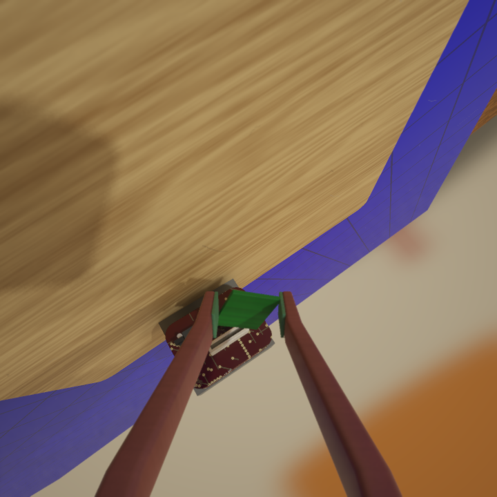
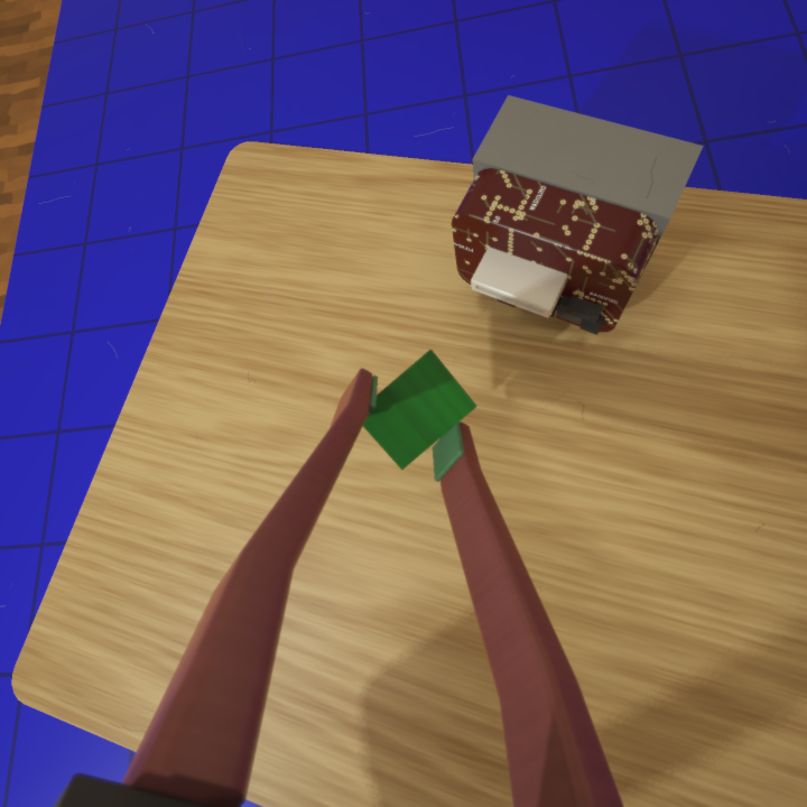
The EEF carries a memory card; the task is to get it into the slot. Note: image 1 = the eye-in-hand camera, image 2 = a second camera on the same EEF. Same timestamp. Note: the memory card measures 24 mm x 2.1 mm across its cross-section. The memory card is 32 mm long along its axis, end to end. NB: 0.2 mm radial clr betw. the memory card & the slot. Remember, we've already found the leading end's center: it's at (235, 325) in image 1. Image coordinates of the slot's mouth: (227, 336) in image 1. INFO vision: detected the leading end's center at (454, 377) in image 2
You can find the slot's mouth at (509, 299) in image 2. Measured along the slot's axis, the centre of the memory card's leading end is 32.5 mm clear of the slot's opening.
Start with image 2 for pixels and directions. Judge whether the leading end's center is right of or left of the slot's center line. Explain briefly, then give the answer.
Leading end at (454, 377), slot at (509, 299)
Gap along the axis ≈ 32.5 mm
Pushed straight in, it lands at (497, 293)
Its miss has a component of 13.3 px left
Scale that way ≈ 3.04 px/mm
Offset = 13.3 / 3.04 = 4.4 mm
=> Left

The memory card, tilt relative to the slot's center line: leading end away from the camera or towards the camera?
Towards

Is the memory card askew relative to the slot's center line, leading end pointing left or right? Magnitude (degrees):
Right, 23 degrees

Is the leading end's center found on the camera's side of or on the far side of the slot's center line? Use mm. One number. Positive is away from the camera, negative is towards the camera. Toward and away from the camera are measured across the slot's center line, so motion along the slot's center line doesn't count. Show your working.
Leading end at (454, 377), slot at (509, 299)
Gap along the axis ≈ 32.5 mm
Pushed straight in, it lands at (497, 293)
Its miss has a component of 0.6 px towards the camera
Scale that way ≈ 1.36 px/mm
Offset = 0.6 / 1.36 = 0.4 mm
=> -0.4

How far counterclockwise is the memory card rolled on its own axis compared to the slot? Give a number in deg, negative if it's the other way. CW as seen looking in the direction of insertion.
-33

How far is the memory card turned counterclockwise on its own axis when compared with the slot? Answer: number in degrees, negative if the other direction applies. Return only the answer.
-33
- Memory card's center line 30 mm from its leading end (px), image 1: (256, 297)
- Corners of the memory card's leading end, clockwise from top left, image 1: (213, 321), (256, 326), (256, 329), (213, 325)
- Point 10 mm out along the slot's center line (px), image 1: (227, 334)
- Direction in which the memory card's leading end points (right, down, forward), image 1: [-0.35, 0.61, 0.71]
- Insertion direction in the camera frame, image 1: [-0.05, 0.40, 0.92]
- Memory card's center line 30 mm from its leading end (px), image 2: (382, 438)
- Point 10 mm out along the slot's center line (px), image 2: (496, 325)
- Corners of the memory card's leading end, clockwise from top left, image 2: (430, 348), (431, 349), (477, 406), (475, 404)
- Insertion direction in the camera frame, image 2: [0.46, -0.87, 0.19]
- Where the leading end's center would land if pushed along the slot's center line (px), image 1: (234, 334)

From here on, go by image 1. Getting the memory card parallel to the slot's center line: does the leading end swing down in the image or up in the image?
Up

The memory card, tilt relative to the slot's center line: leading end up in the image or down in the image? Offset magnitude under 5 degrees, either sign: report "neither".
Down

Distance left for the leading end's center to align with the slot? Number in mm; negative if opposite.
4.2
